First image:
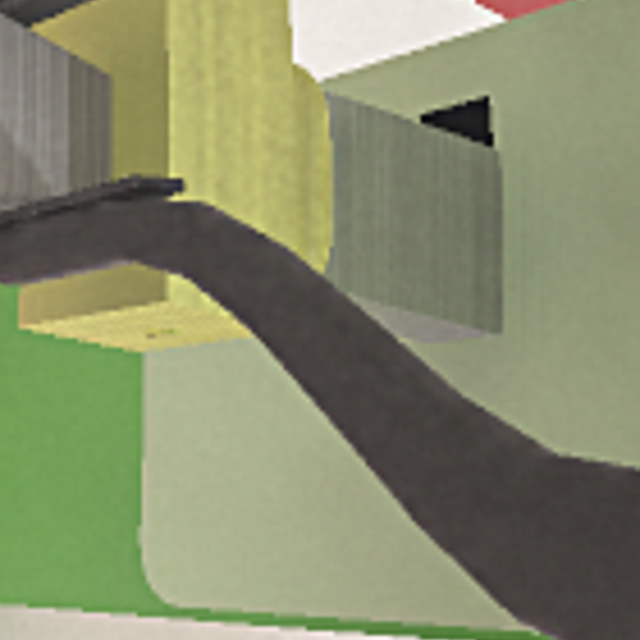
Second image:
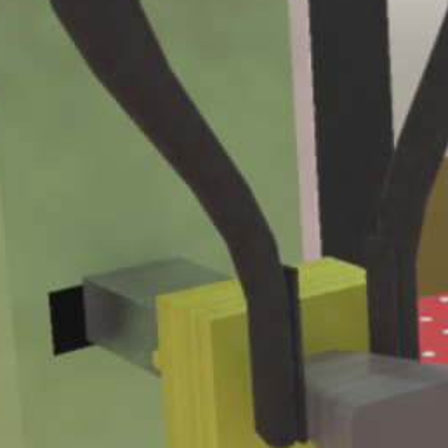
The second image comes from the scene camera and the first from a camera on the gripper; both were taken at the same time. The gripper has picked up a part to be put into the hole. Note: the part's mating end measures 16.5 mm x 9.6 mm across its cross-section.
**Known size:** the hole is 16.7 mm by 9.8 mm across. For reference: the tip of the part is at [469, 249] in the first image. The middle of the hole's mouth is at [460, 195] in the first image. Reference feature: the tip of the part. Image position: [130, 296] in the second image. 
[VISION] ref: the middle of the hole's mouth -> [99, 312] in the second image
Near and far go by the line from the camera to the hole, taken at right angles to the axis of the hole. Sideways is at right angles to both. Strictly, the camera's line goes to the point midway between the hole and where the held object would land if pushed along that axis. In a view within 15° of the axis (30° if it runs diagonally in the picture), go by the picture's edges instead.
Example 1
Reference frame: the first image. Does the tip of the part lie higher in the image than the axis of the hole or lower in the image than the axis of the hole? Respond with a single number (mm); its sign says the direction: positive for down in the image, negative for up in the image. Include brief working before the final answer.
Tip at [469, 249], hole at [460, 195]
Gap along the axis ≈ 0.7 mm
Pushed straight in, it lands at [473, 250]
Its miss has a component of 51.6 px down in the image
Scale that way ≈ 11.06 px/mm
Offset = 51.6 / 11.06 = 4.7 mm
Answer: 4.7
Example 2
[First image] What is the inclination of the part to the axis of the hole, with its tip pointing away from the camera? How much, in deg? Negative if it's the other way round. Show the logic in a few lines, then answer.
If it were straight, the part would be seen about 42° from end-on
It's seen about 43° from end-on
Its tail end leans 43 - 42 = 1° away from the camera, so its tip points towards the camera
Answer: -1
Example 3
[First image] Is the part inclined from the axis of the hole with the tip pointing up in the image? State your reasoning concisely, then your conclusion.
Tip at [469, 249]
50 mm back along its center line: [60, 135]
If it were straight, that would be at [63, 175]
The difference has a component of 38.3 px up in the image
At about 12.85 px/mm, that's 38.3 / 12.85 = 3.0 mm
Its tail end leans asin(3.0 / 50) = 3° that way, so its tip points down in the image
Answer: no
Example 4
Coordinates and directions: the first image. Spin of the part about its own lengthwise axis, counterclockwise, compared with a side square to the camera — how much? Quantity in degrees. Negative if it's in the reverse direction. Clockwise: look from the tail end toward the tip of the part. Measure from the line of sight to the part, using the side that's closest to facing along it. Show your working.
Across its tip, its midline runs from [467, 164] to [468, 336]
Square to the camera, that would run from [485, 164] to [450, 334]
So it's rolled about 18° counterclockwise
Answer: 18
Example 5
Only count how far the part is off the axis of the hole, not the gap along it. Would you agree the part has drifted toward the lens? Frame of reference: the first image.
Yes
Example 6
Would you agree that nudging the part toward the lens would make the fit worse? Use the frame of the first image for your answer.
Yes
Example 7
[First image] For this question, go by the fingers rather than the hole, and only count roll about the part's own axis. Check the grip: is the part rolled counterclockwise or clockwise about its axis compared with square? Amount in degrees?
0°
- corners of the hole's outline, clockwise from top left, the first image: [419, 114], [489, 95], [501, 281], [428, 292]
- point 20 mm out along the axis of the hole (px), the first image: [318, 164]
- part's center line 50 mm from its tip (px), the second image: [320, 383]
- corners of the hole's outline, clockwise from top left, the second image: [47, 292], [144, 268], [148, 330], [53, 356]
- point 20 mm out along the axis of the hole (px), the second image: [173, 341]
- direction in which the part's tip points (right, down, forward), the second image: [-0.52, -0.14, 0.84]
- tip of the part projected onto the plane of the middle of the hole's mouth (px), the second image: [128, 295]
